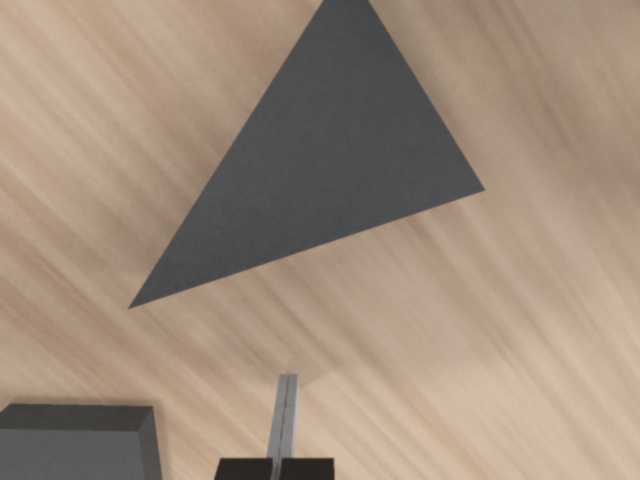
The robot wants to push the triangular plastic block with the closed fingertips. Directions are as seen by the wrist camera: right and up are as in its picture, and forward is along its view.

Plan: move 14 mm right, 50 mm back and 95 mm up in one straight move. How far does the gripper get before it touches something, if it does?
About 51 mm
